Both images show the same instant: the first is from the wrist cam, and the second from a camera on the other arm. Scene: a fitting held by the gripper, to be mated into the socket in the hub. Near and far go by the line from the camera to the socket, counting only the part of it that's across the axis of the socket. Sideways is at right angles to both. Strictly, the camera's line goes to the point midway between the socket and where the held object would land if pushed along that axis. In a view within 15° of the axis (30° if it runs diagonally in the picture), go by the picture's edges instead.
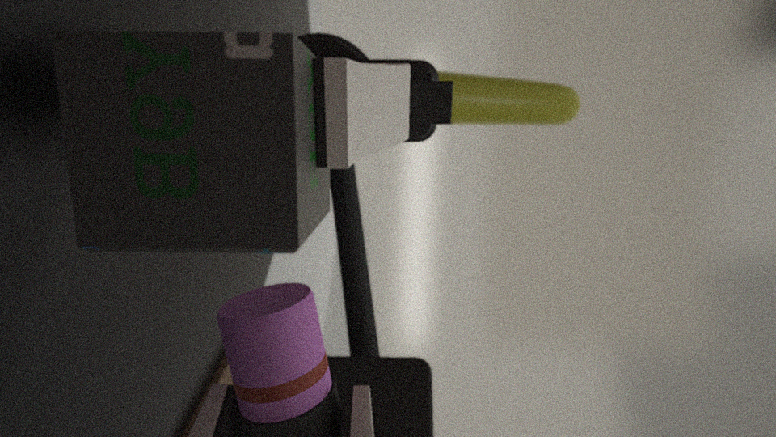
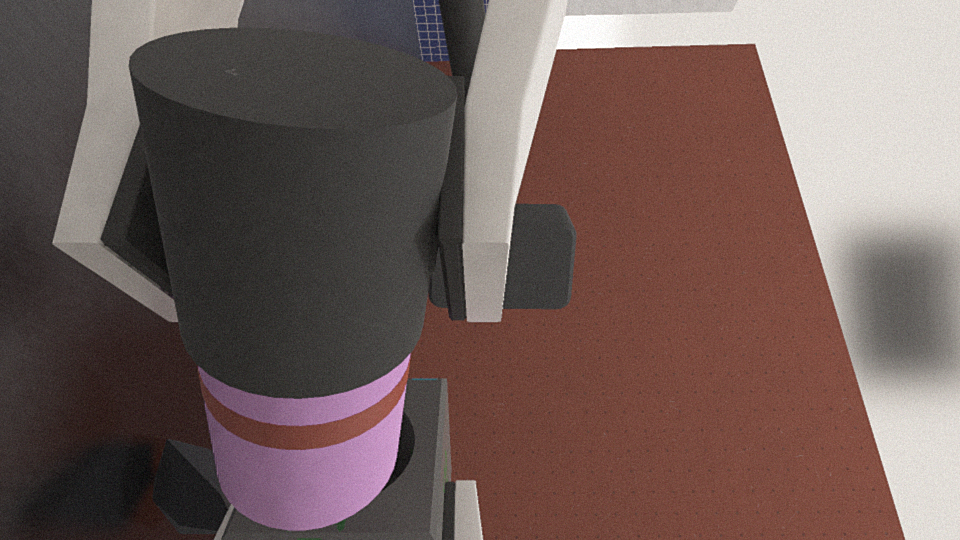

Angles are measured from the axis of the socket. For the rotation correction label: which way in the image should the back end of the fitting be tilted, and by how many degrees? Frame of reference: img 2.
Left, 8.8°
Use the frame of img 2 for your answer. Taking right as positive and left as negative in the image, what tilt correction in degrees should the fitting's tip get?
8.8°
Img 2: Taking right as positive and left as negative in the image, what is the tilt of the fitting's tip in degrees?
-8.8°
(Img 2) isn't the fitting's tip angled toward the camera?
no
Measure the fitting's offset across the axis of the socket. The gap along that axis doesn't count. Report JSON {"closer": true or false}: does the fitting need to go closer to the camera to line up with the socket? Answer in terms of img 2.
{"closer": false}
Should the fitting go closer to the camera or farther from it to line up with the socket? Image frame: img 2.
Farther
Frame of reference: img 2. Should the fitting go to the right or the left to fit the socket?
It should go to the right.
